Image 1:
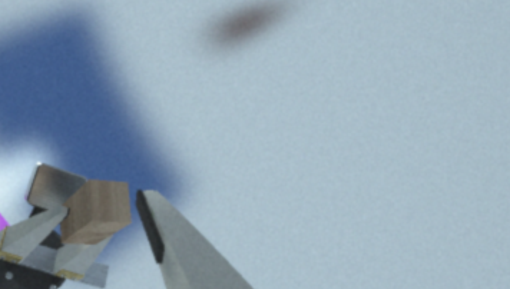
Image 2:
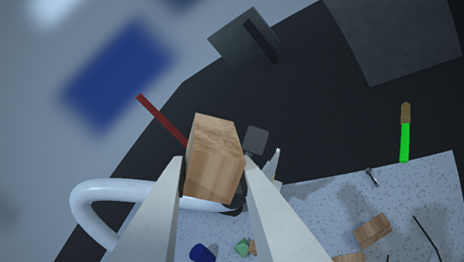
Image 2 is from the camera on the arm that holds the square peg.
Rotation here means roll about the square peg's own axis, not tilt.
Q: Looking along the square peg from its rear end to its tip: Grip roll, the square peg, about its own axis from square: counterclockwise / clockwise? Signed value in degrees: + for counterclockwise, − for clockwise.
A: -15

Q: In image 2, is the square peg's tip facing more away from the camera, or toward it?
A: away

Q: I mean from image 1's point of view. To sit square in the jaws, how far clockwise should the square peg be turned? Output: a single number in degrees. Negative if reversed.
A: 15

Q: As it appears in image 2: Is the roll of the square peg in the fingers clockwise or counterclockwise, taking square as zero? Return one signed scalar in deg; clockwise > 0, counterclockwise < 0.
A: 15
